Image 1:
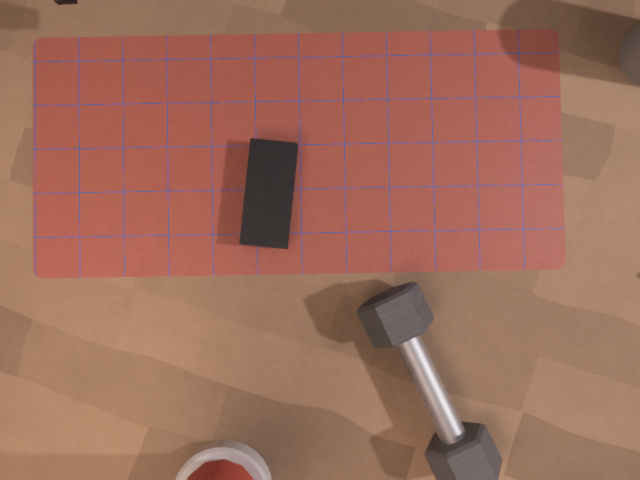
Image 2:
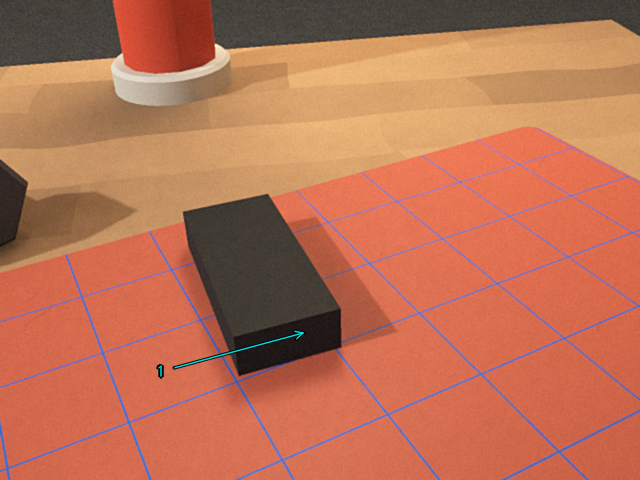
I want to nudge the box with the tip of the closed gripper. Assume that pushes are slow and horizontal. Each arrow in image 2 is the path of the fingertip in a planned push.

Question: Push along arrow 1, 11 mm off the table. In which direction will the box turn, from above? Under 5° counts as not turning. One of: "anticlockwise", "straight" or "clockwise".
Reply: anticlockwise
